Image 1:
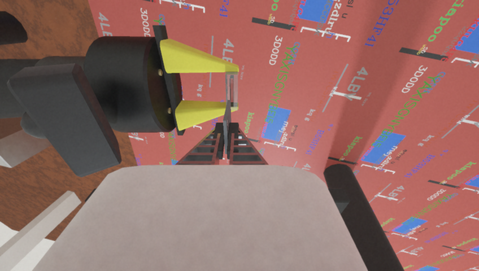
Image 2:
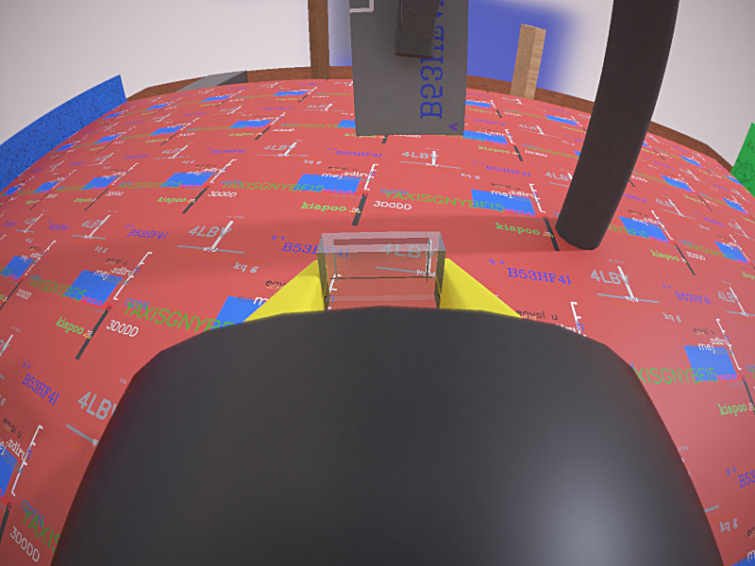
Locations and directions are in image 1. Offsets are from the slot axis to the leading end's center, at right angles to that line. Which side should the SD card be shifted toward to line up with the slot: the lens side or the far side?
the lens side
